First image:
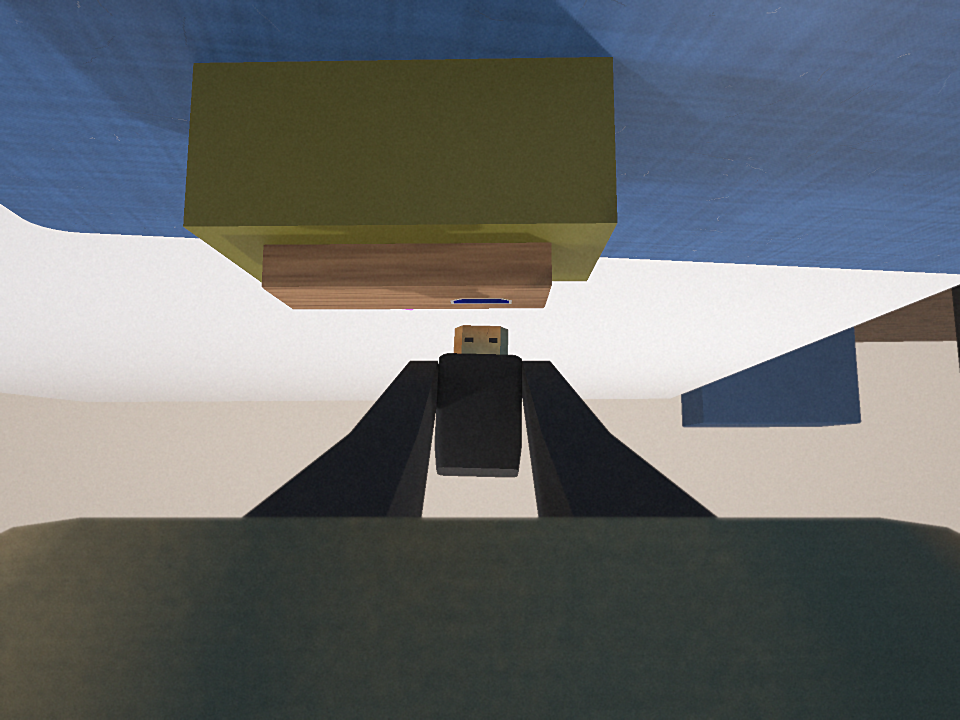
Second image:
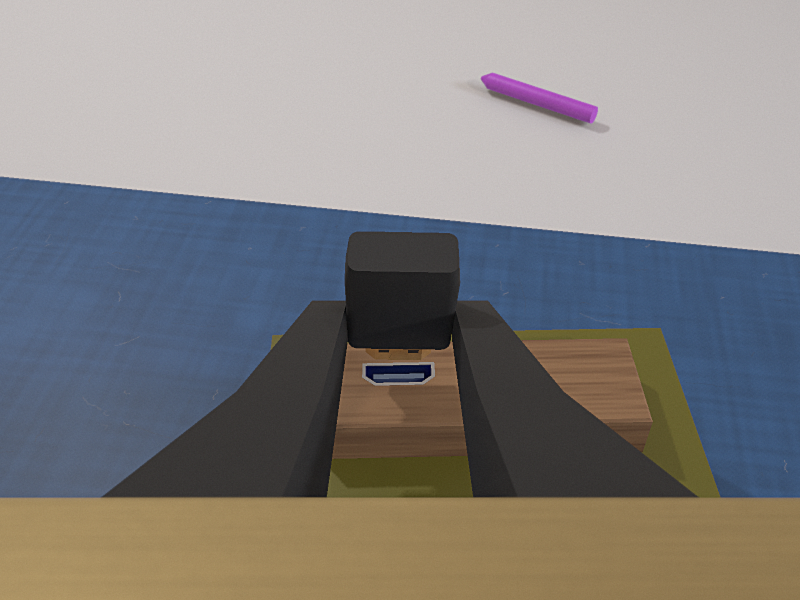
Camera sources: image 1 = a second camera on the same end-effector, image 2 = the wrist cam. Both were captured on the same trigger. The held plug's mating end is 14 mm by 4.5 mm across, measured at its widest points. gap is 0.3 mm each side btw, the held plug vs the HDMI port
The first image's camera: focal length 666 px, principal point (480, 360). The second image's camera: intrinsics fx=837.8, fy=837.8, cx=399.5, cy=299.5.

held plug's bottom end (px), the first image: (481, 328)
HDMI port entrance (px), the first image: (481, 301)
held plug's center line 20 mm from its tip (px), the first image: (479, 401)
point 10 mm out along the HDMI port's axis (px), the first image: (481, 338)
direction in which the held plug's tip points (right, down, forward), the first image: [0.03, -0.92, 0.40]
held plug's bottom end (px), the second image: (398, 351)
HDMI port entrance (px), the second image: (398, 373)
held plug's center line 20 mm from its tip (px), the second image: (400, 303)
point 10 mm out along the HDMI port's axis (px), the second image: (398, 342)
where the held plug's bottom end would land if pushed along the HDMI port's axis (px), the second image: (398, 374)
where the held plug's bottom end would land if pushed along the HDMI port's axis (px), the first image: (481, 301)
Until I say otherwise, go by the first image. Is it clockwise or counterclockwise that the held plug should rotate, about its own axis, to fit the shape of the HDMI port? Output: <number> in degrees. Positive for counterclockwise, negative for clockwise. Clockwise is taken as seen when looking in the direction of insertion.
+2
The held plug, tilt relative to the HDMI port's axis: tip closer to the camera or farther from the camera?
farther
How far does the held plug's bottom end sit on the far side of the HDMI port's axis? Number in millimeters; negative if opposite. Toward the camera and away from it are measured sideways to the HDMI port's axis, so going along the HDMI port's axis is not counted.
0
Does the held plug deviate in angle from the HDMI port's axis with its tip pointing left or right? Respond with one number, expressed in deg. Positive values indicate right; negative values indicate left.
+1
